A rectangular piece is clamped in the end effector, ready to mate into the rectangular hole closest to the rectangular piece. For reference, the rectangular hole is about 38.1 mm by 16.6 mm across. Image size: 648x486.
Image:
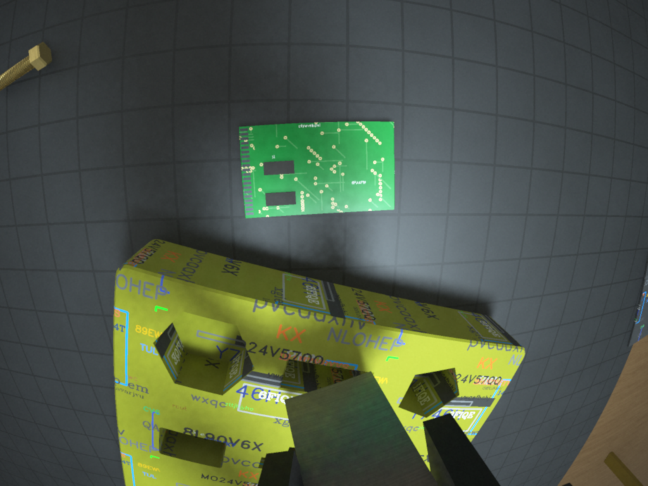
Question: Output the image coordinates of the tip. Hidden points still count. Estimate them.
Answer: (332, 398)
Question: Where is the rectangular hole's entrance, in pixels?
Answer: (326, 381)
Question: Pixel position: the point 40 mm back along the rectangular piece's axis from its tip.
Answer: (361, 473)
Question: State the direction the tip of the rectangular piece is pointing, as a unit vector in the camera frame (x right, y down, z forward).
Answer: [-0.22, -0.27, 0.94]
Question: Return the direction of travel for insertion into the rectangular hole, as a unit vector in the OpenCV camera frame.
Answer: [-0.11, -0.27, 0.96]
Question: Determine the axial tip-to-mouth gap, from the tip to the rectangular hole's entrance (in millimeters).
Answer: 11.2 mm
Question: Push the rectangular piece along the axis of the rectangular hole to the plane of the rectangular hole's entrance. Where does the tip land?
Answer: (328, 382)
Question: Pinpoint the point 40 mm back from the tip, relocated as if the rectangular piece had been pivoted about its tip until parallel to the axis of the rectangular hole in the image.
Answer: (347, 474)
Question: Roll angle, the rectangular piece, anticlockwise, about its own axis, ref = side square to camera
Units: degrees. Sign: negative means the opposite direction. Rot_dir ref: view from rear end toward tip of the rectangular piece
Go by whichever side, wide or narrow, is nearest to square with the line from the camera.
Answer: -2
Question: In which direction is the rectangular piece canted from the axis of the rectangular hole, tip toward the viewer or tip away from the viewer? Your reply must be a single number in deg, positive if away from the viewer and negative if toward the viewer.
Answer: -2
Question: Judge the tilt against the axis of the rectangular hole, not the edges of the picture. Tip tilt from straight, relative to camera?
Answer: 2° toward the camera.
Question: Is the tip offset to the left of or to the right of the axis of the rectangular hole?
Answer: Right
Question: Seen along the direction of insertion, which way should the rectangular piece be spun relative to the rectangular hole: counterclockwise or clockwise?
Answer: It should be spun clockwise.
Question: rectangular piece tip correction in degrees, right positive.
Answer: 7
